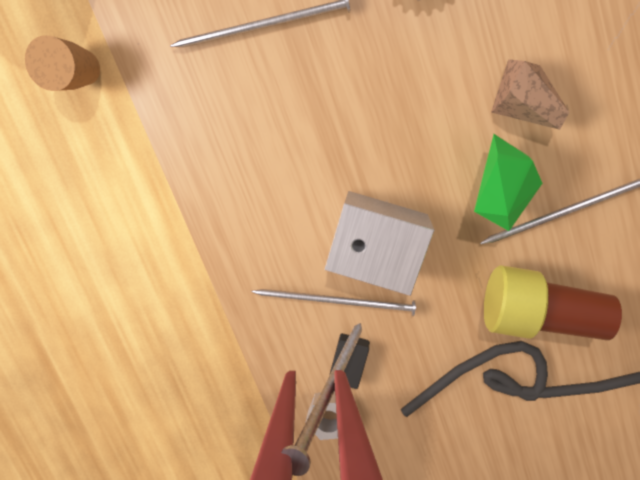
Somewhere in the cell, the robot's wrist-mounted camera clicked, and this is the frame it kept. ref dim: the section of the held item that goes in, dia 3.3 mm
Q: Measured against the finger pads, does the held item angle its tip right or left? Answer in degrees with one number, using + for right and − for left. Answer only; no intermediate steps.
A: 17
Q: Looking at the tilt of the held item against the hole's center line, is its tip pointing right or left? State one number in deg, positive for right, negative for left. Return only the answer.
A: 9
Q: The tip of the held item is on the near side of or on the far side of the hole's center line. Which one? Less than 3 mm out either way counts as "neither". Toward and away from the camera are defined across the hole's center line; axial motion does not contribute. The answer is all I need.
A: Far side
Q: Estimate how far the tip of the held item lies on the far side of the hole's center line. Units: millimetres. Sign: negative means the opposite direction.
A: 23
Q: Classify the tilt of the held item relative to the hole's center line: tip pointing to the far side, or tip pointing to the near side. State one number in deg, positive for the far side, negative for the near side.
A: -1
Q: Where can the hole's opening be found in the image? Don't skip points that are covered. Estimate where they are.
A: (358, 246)
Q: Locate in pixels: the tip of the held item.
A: (360, 323)
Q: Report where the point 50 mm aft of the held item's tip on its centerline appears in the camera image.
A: (323, 401)
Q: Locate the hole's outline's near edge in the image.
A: (359, 239)
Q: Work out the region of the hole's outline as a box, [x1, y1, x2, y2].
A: [351, 239, 365, 252]
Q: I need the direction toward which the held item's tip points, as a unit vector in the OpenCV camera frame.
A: [0.28, -0.26, 0.92]
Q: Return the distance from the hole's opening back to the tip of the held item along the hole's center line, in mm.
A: 19 mm
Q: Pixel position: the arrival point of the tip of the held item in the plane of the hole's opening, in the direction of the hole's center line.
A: (362, 303)
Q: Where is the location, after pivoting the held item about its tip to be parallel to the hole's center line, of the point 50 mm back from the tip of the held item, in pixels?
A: (353, 404)
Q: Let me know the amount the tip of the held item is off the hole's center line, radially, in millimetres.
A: 24 mm
